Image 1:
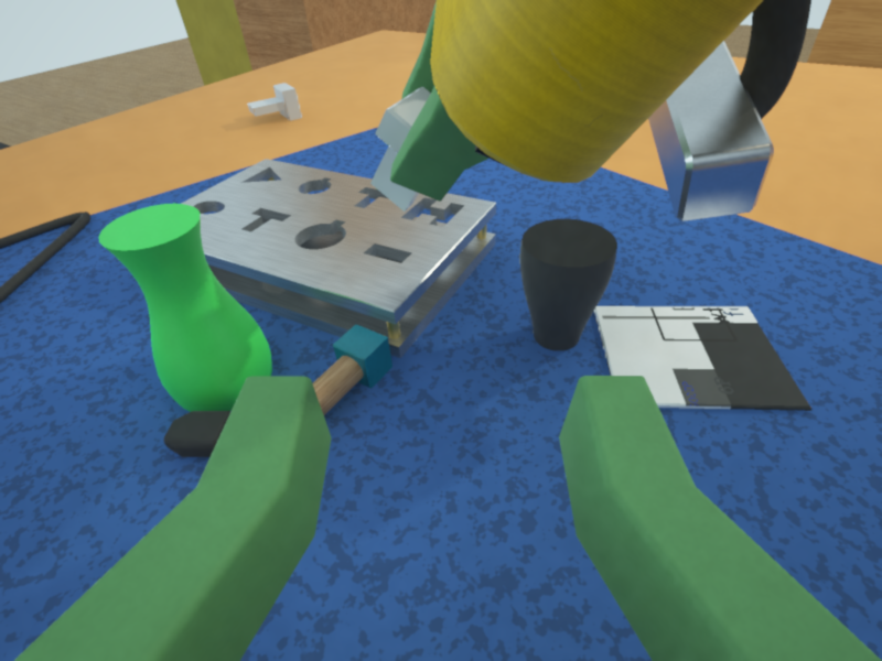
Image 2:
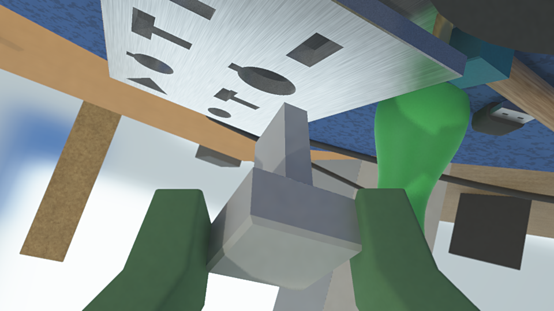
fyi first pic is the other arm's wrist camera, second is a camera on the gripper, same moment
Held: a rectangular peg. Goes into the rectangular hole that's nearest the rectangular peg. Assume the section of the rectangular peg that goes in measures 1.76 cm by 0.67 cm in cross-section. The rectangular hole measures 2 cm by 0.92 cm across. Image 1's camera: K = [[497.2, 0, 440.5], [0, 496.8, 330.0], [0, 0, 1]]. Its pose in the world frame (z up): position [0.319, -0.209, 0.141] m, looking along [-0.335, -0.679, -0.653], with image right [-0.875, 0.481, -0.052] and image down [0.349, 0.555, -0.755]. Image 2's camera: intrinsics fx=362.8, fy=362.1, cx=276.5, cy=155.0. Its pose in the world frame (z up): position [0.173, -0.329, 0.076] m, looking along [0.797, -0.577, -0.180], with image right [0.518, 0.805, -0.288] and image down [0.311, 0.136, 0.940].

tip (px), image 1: (391, 194)
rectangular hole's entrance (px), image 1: (387, 253)
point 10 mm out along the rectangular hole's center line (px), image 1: (384, 233)
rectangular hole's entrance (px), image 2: (312, 51)
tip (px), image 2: (279, 127)
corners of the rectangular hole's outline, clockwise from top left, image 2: (285, 55), (316, 32), (344, 47), (309, 67)
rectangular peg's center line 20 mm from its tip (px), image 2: (280, 186)
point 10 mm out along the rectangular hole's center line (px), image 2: (303, 81)
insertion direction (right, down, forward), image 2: [0.29, -0.94, 0.18]
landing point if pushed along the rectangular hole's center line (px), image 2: (306, 42)
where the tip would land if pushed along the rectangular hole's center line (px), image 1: (398, 250)
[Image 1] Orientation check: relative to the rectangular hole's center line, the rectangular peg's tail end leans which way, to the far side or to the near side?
near side
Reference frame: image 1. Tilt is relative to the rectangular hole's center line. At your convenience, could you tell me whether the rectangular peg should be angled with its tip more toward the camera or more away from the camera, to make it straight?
Toward
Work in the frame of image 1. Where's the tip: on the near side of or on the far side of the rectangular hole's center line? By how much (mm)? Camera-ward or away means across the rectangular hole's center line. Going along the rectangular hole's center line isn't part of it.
1.4 mm to the far side
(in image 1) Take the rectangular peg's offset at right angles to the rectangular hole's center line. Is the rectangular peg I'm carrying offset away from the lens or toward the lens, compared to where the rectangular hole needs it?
It's offset away from the lens.
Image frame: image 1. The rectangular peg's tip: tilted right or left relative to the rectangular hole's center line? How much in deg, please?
26° left
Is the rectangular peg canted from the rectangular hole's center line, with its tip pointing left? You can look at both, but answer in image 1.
yes
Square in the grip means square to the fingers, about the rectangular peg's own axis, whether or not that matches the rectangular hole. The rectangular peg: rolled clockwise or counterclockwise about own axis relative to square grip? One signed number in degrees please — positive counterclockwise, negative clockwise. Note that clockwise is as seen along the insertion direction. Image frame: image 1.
-28
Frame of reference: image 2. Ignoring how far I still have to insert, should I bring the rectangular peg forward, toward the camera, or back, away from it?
I should bring it back.
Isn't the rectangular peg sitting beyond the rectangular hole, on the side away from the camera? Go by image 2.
No
